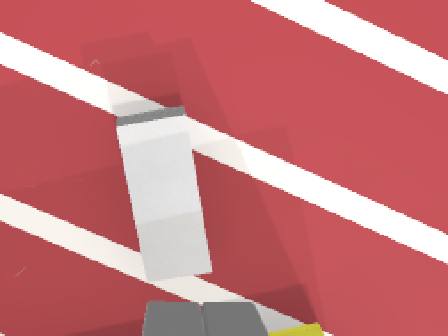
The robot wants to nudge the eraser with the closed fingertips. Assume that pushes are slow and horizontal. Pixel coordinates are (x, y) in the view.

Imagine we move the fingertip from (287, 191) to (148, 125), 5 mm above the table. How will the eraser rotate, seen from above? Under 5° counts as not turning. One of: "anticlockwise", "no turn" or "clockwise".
anticlockwise
